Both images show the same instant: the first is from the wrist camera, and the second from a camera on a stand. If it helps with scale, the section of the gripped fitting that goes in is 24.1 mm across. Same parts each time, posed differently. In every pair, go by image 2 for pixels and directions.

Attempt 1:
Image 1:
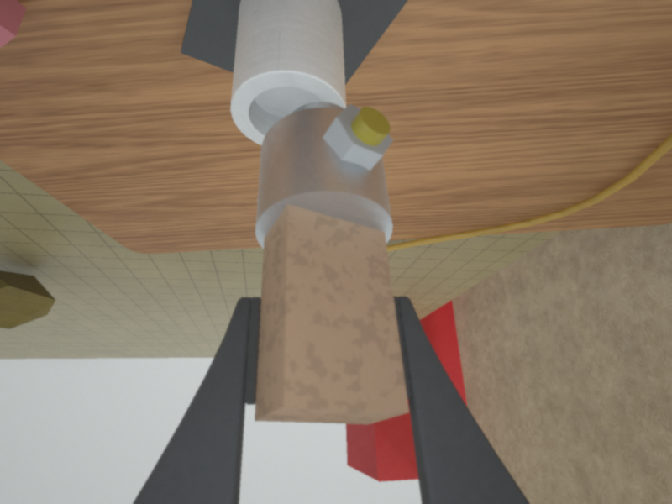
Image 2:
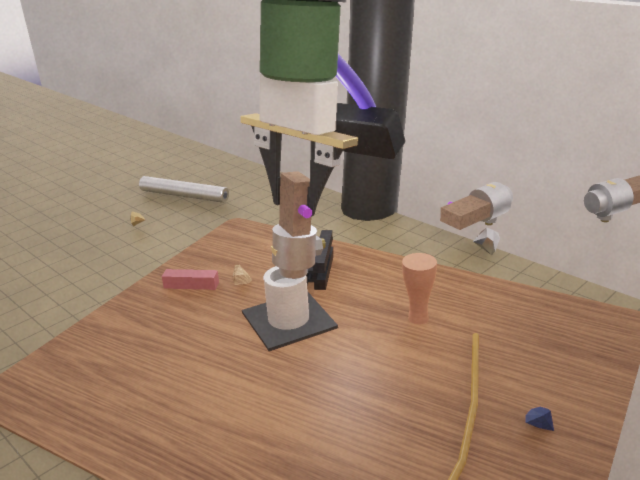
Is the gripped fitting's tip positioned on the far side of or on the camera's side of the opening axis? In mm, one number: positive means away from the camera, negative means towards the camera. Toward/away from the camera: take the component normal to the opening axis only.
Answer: -6.7
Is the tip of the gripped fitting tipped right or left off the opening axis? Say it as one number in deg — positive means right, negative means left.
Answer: -6.4
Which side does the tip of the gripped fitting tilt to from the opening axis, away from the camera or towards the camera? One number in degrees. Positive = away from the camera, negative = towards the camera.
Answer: -6.0
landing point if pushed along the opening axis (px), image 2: (293, 278)
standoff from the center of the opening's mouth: 5.7 mm

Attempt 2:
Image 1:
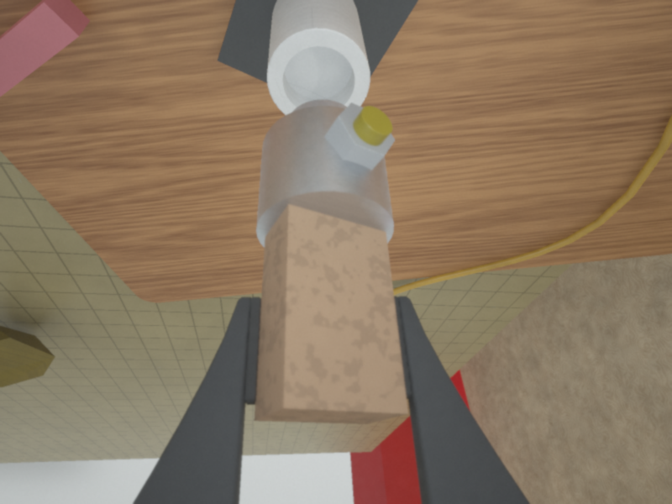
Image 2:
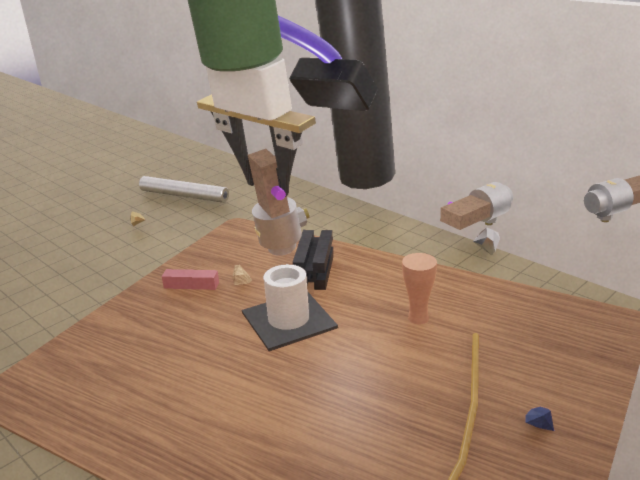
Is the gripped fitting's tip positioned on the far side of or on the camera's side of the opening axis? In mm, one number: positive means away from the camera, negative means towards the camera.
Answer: -0.1
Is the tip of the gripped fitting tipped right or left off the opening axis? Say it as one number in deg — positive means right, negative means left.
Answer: +5.4
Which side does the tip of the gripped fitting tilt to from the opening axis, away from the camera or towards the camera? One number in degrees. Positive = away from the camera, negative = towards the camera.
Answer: +4.7
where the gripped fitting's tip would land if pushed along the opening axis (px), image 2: (284, 275)
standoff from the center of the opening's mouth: 27.2 mm

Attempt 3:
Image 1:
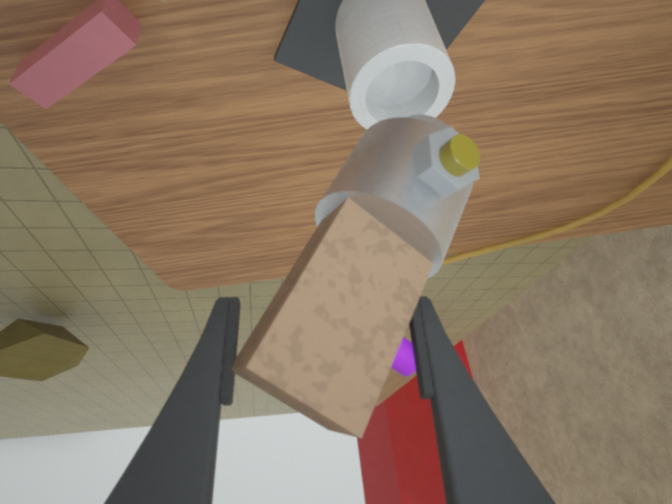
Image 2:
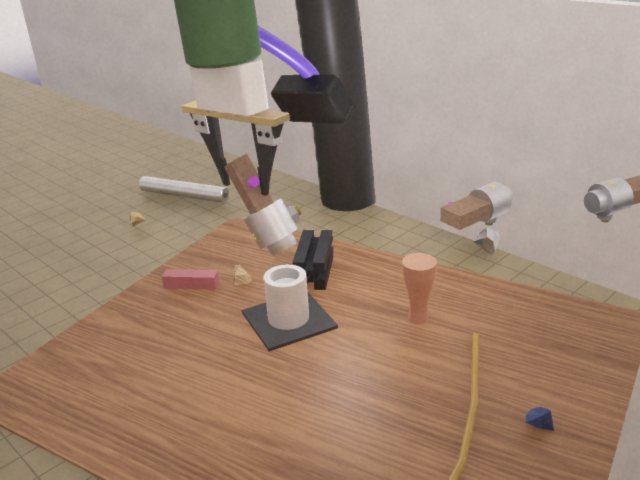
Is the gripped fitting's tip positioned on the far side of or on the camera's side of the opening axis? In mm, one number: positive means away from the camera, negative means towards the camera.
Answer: -0.7
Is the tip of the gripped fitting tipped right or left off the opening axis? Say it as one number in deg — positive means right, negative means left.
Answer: +23.5
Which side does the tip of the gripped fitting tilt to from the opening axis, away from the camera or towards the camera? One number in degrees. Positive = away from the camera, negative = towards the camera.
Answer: -22.7
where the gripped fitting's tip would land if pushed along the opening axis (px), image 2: (287, 275)
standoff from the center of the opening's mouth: 25.4 mm
